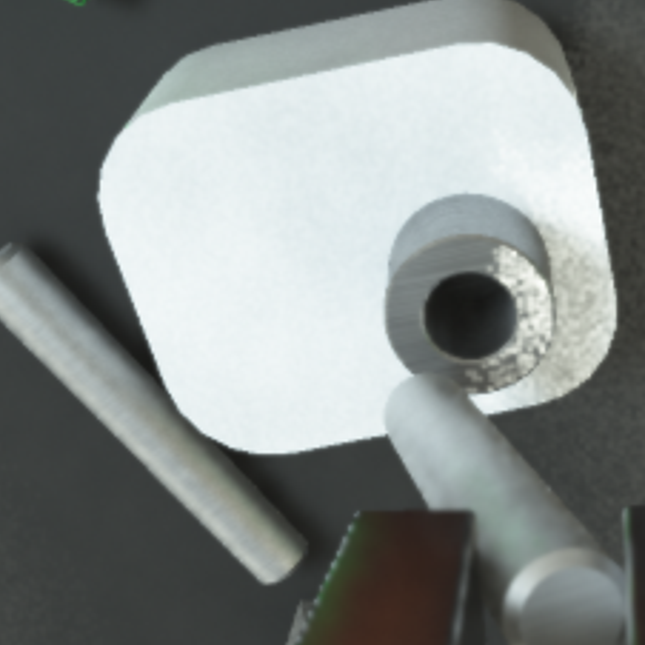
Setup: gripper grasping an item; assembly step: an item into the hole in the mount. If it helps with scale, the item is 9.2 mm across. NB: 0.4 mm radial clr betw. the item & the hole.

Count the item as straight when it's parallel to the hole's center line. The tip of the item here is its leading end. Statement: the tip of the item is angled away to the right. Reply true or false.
false

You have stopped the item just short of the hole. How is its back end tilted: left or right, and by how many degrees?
Right, 11°

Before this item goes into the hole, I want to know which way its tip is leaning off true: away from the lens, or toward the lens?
Away from the lens

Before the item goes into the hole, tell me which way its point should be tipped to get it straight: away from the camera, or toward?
Toward

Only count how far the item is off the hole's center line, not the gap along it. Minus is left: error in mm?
-4 mm

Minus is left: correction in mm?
4 mm

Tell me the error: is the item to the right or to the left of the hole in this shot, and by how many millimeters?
To the left, 4 millimeters

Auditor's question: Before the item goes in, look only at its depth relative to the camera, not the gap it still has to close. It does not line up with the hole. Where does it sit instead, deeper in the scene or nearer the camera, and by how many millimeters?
Deeper in the scene, 8 mm
